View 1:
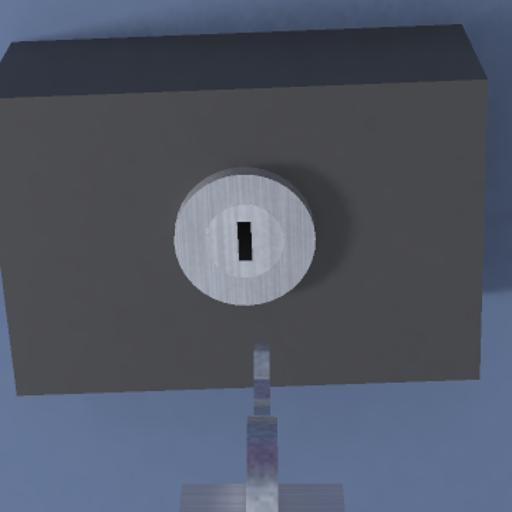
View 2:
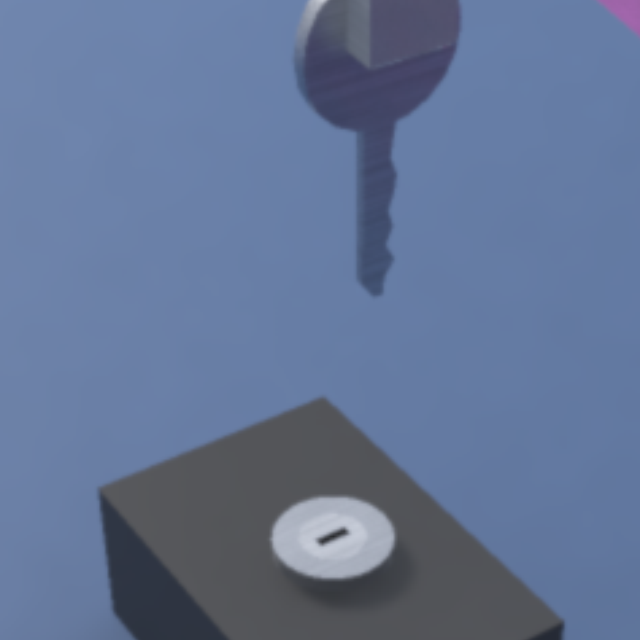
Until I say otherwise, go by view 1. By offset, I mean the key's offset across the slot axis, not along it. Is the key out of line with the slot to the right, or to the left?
right
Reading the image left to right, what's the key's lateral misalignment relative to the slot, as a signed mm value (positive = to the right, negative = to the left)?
+2.5 mm
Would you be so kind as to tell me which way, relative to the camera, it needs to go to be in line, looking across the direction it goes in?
Away from the camera
